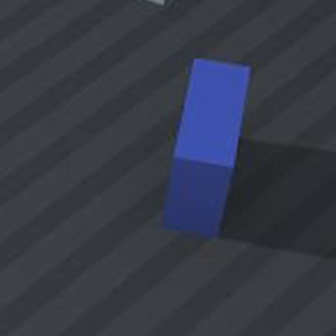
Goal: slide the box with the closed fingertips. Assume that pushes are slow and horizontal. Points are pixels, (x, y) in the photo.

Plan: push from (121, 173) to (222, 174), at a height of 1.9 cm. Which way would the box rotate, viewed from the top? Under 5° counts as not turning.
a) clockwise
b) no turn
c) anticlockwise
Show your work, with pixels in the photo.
In the photo, it goes mostly right.
The center of mass is at (205, 147). Projected to the push's height, it's at (204, 155).
The push's line passes below the center of mass.
Pushing right, below the center of mass, turns it counterclockwise.
Answer: c
